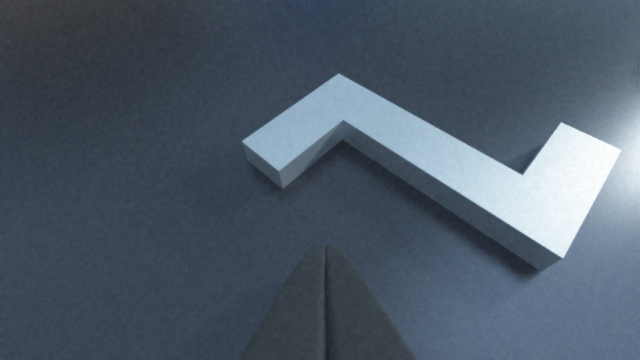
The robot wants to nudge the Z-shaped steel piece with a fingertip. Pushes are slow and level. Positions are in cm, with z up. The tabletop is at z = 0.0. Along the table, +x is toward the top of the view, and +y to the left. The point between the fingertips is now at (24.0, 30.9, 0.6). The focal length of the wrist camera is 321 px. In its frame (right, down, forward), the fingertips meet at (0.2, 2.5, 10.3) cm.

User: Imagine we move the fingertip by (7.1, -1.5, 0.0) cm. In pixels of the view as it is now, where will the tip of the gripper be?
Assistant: (356, 106)

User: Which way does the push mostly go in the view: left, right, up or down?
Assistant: up

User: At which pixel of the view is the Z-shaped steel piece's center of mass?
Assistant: (422, 155)

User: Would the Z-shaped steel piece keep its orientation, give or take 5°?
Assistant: No
